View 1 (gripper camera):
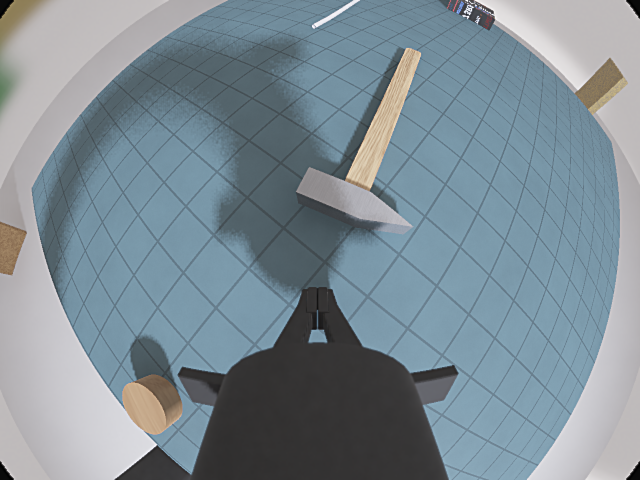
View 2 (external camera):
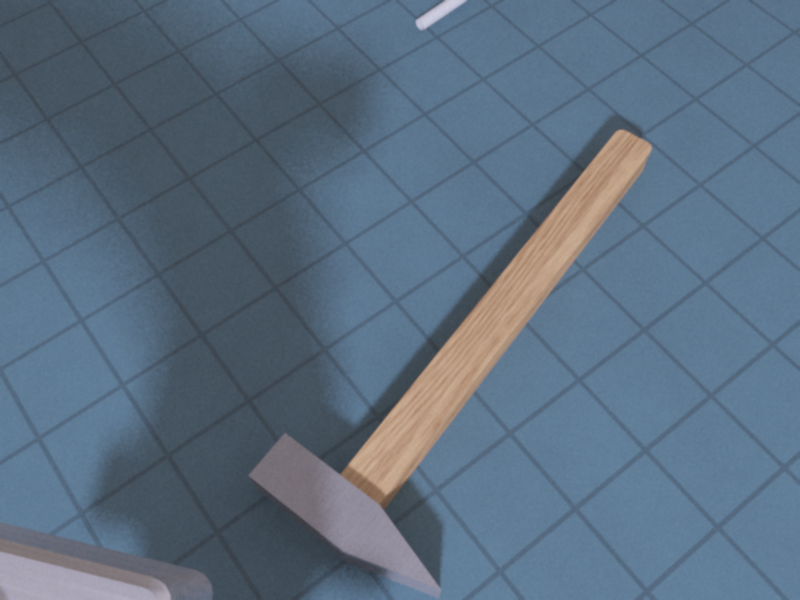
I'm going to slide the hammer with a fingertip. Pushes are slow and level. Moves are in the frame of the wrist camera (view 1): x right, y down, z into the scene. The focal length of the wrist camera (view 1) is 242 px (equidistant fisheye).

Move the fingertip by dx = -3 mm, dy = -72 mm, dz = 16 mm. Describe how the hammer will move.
It slides, and turns clockwise by about 15° (seen from above).

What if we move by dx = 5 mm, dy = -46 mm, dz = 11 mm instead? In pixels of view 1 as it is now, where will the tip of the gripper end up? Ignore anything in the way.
(325, 226)

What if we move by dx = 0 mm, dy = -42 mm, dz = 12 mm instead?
(317, 231)

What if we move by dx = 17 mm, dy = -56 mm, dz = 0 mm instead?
(344, 210)

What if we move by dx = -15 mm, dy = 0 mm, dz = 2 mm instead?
(295, 294)
